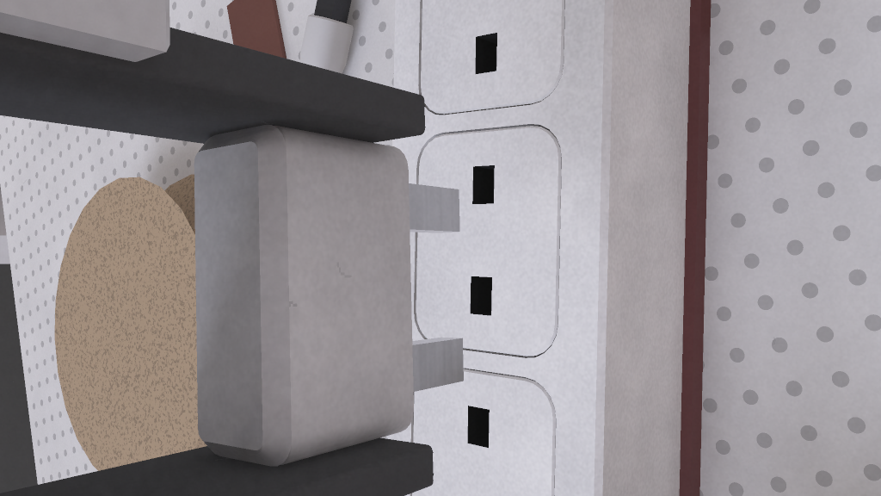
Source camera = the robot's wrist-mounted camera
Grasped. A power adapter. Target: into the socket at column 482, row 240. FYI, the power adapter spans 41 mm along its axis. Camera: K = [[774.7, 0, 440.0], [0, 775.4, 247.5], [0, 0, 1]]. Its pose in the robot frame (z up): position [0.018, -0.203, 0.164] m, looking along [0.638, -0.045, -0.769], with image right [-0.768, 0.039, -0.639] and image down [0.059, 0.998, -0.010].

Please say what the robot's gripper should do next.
Swing the power adapter's rear end 3° to the far side, pivoting on its leading end. Twist it 3° clockwise, as seen from its rear end. Move the power adapter 8 mm toward the top of the picture and 19 mm to the far side. Then guide it straight in.
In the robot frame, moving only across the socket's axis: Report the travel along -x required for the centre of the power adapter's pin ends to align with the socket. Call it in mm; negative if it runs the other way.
-19
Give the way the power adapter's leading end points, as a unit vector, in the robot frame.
[0.04, 0.00, -1.00]
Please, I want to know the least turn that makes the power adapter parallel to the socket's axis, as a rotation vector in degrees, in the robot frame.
[0, 3, 0]
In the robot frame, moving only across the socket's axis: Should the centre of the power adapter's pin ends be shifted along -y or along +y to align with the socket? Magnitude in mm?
8 mm -y
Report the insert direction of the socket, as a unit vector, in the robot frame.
[0.00, 0.00, -1.00]
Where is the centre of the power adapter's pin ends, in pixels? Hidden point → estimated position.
(452,284)
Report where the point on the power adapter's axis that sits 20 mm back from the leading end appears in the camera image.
(360,289)
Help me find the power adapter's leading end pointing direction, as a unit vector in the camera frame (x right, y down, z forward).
[0.60, 0.01, 0.80]
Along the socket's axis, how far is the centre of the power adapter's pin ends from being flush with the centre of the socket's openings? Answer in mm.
33 mm
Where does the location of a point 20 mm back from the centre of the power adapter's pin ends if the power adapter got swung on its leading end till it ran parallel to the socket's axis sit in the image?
(356,289)
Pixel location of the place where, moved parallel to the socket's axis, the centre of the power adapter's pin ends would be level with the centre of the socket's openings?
(565,280)
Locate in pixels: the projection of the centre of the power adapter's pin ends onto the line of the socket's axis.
(363,236)
